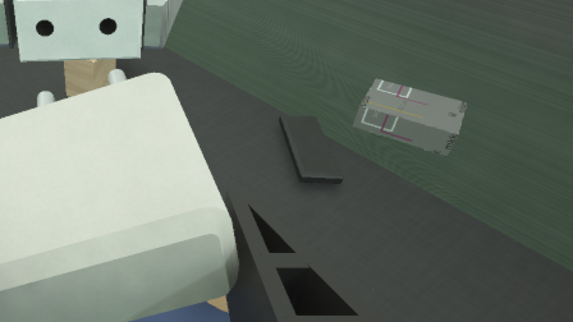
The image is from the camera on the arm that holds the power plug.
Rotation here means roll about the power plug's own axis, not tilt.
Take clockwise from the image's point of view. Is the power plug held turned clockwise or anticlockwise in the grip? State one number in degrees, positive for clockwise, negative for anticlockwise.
-16
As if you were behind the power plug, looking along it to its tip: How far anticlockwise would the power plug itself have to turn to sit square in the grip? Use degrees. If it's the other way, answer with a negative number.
-16
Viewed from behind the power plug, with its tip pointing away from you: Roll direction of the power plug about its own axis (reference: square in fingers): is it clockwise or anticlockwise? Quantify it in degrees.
Anticlockwise, 16°
